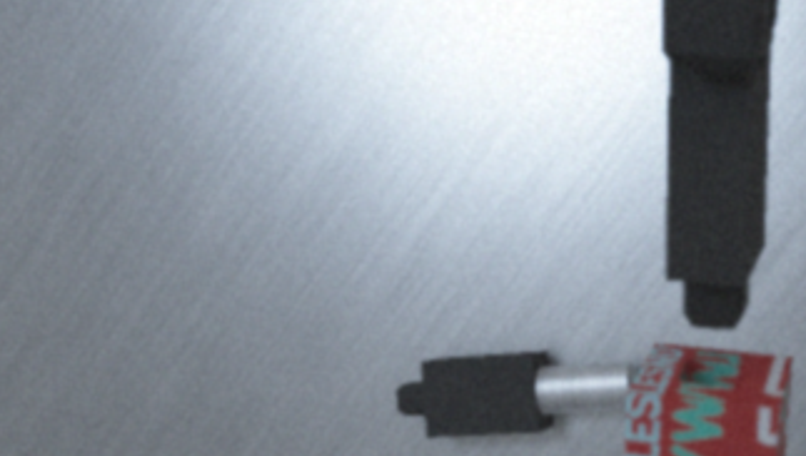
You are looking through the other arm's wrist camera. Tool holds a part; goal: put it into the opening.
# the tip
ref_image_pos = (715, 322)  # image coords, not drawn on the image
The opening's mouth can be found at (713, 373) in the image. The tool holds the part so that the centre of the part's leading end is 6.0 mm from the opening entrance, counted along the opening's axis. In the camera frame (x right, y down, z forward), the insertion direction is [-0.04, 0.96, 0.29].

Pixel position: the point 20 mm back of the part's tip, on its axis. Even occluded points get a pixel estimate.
(720, 117)

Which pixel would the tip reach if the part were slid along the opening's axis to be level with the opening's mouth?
(712, 380)

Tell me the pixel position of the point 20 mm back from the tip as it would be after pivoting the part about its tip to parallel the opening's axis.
(727, 118)

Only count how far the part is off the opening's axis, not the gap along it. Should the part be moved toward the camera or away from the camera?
away from the camera

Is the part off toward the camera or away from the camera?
toward the camera

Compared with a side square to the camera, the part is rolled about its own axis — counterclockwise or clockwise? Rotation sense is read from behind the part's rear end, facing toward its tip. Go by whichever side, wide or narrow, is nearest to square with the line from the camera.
clockwise

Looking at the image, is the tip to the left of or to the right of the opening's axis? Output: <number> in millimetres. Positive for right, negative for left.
-0.1

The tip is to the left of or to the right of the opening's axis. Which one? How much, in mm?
left, 0.1 mm

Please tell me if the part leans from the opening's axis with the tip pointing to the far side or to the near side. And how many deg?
0°

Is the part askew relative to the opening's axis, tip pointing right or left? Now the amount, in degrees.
right, 2°
